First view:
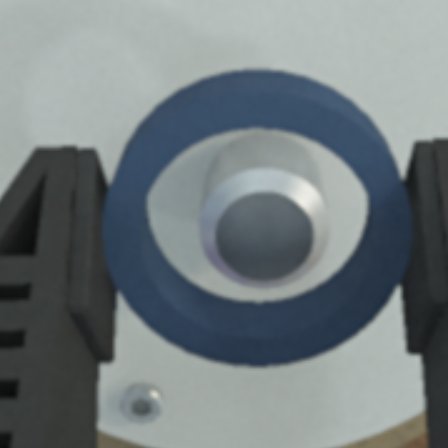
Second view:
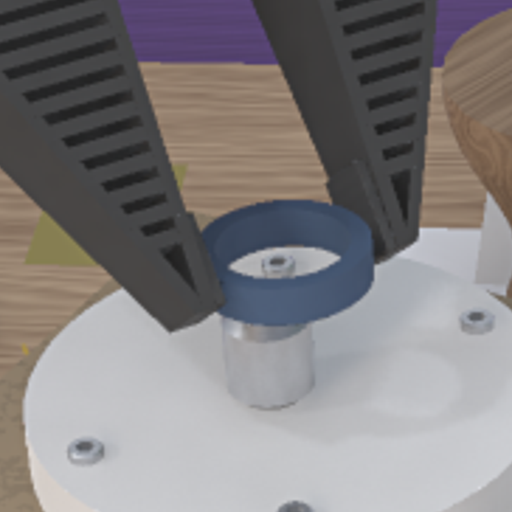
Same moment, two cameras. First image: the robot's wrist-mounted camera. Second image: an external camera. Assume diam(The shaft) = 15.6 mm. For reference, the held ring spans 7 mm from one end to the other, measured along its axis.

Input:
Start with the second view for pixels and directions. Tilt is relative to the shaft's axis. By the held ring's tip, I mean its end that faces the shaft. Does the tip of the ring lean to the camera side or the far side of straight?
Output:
It leans to the camera side, by 3°.
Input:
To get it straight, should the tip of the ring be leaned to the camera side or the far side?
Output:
Lean it 3° to the far side.
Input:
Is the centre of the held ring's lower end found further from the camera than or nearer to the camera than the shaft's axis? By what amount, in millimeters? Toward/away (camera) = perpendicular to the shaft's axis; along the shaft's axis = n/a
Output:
6.9 mm nearer
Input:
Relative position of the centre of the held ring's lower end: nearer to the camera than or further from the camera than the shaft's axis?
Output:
nearer
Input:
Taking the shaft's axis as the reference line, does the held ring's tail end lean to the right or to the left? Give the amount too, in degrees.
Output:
1° left
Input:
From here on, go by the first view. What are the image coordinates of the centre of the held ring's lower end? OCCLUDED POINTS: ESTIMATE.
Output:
(257, 206)
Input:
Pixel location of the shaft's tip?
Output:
(264, 237)
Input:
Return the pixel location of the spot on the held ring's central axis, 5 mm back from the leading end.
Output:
(257, 228)
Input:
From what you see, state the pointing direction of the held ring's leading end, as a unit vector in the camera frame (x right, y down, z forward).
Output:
[-0.02, -0.42, 0.91]
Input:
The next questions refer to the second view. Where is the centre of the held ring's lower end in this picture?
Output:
(286, 280)
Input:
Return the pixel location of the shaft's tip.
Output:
(265, 307)
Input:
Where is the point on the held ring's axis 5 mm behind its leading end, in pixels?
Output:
(283, 254)
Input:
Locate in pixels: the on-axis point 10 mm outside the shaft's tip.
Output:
(261, 258)
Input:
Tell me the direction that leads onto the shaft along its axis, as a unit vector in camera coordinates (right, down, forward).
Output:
[0.02, 0.82, 0.58]
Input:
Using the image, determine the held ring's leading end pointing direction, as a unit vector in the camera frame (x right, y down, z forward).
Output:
[0.04, 0.84, 0.54]
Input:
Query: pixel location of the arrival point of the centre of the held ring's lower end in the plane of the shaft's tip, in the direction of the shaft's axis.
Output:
(289, 328)
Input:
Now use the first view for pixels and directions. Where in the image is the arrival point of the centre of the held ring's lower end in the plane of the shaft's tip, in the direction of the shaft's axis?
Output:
(257, 173)
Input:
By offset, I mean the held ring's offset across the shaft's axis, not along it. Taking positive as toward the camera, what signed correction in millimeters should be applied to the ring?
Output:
-7.9 mm
